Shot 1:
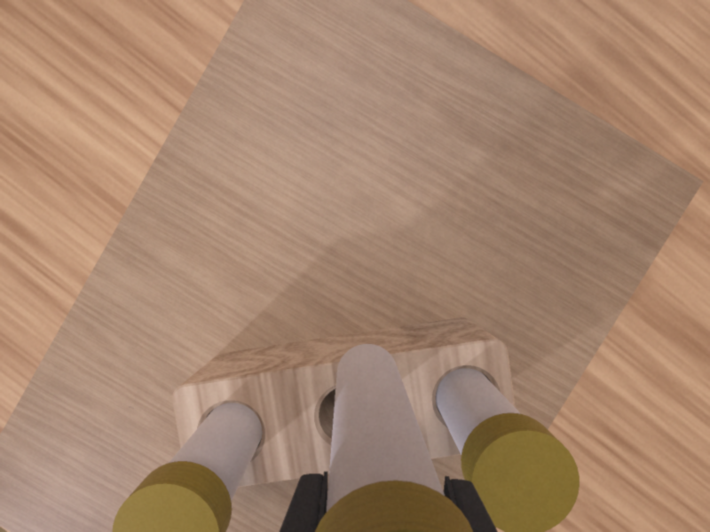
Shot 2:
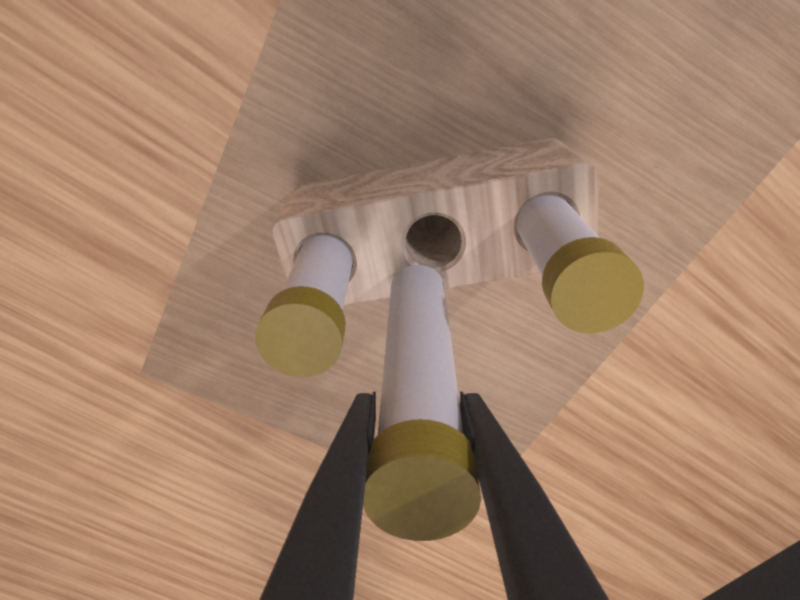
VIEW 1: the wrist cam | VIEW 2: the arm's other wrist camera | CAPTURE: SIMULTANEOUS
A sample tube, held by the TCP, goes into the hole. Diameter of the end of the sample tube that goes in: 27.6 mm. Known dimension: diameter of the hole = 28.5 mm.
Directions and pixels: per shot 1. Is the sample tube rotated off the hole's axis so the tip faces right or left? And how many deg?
1° left
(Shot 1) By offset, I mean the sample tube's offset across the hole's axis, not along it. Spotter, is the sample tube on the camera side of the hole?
Yes
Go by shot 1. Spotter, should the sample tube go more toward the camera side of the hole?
No
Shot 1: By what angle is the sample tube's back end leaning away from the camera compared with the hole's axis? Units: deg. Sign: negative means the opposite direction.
1
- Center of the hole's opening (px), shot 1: x=348, y=416
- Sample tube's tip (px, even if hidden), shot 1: x=367, y=373
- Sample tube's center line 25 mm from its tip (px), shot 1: x=369, y=391
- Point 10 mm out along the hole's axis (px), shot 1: x=348, y=425
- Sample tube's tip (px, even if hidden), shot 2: x=417, y=288
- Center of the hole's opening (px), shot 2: x=433, y=243
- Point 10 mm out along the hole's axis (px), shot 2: x=434, y=251
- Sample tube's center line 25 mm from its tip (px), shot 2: x=418, y=312
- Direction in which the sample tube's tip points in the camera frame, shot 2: [0.02, -0.45, 0.89]
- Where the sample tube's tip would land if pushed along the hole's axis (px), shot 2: x=417, y=284
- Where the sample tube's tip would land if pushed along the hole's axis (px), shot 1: x=366, y=369
